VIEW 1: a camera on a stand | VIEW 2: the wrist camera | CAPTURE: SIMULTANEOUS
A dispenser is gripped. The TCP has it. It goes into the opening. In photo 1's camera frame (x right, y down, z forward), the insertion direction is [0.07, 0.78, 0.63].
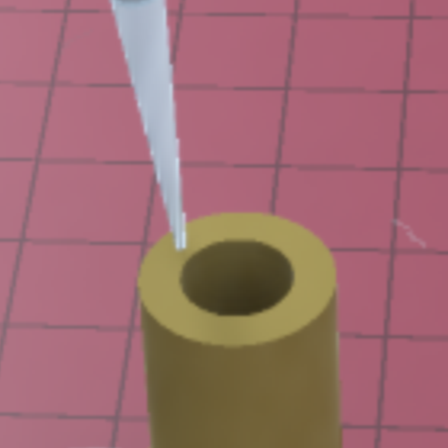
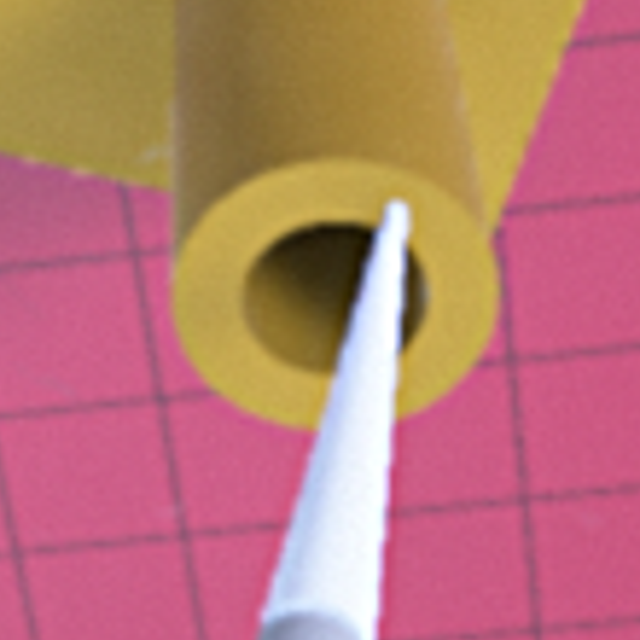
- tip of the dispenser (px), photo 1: (180, 245)
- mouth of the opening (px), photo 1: (237, 277)
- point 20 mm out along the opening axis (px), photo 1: (229, 144)
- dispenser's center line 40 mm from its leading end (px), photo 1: (140, 13)
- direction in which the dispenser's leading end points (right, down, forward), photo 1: [0.13, 0.66, 0.74]
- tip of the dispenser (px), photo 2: (396, 209)
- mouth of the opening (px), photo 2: (335, 299)
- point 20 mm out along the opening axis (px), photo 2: (351, 483)
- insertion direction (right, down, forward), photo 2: [0.01, -0.45, 0.89]
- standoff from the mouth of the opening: 0.3 mm
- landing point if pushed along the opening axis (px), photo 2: (395, 207)
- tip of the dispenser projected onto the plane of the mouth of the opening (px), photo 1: (180, 247)
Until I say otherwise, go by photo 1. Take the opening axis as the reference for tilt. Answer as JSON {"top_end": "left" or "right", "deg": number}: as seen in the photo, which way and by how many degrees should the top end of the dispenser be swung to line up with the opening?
{"top_end": "right", "deg": 3.8}
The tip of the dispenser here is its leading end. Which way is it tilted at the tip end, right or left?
right
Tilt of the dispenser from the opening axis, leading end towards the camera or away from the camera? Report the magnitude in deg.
away, 9.3°
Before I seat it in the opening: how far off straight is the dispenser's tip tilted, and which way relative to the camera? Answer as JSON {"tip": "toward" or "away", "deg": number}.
{"tip": "away", "deg": 9.3}
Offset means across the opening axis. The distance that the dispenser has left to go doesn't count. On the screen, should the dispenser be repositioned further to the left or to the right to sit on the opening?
It should be repositioned further to the right.
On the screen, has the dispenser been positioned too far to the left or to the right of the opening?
It has been positioned too far to the left.
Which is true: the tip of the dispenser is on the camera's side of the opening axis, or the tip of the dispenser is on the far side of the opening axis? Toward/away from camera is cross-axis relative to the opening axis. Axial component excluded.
far side
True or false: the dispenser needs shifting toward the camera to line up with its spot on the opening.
True
